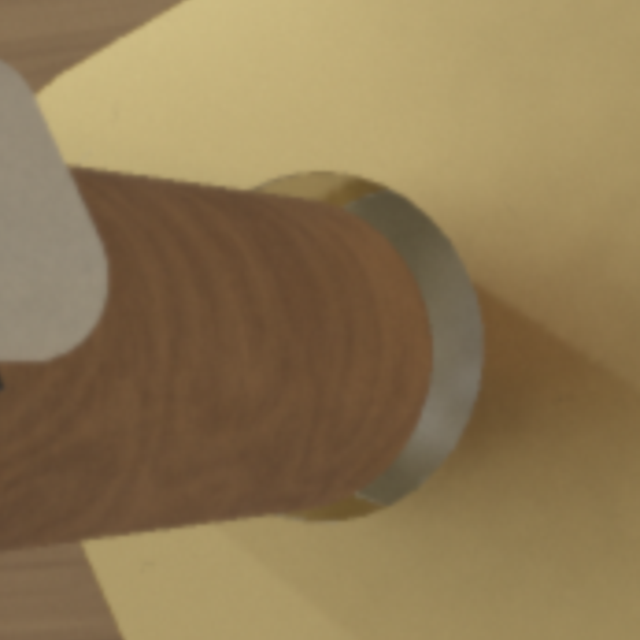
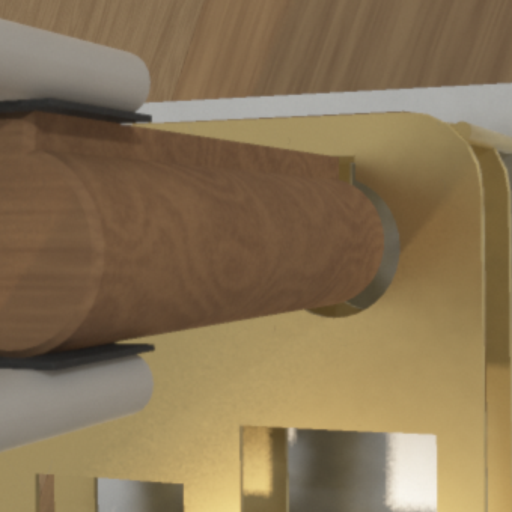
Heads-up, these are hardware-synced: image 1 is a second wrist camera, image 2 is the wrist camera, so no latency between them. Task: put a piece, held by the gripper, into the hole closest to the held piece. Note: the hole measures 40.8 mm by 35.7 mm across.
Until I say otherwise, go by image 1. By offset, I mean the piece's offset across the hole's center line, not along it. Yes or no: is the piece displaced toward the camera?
No

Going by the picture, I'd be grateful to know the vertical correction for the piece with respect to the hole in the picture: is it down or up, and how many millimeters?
Up, 0.7 mm

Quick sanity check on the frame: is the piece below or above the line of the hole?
Below

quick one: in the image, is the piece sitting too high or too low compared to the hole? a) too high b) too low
b
